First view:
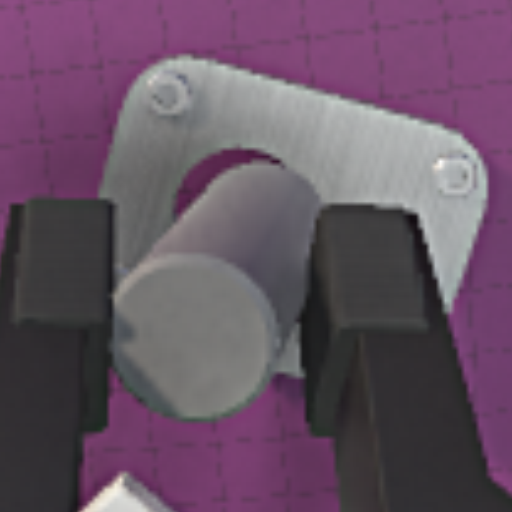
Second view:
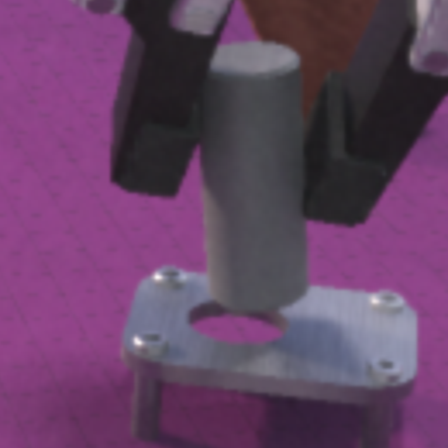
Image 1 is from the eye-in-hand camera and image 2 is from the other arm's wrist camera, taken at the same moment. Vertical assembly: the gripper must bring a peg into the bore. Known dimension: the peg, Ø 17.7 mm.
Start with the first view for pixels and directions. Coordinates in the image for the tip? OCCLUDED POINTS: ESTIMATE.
(263, 227)

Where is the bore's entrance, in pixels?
(240, 214)

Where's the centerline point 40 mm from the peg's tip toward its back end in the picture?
(195, 332)

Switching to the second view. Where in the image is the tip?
(259, 292)

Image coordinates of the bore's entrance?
(238, 320)

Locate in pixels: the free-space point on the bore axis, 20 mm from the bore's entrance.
(248, 216)

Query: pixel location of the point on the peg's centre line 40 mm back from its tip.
(247, 75)

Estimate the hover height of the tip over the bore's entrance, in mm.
5.7 mm

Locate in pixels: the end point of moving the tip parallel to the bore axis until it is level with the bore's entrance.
(256, 321)

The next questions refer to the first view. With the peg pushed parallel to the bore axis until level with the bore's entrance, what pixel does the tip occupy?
(264, 216)

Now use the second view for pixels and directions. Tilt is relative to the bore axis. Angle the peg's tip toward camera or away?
toward

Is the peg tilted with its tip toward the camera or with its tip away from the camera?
It's tilted 2° with its tip away from the camera.

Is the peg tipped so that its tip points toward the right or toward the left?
Its tip points toward the right.

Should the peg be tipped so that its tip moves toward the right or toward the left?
Its tip should move toward the left.

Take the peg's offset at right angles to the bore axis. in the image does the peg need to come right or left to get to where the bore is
left

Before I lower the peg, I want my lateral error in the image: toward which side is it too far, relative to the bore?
The right.

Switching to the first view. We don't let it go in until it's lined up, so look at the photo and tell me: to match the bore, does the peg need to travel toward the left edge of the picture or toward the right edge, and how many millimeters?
Toward the left edge, 3.2 mm

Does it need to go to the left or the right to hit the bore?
left
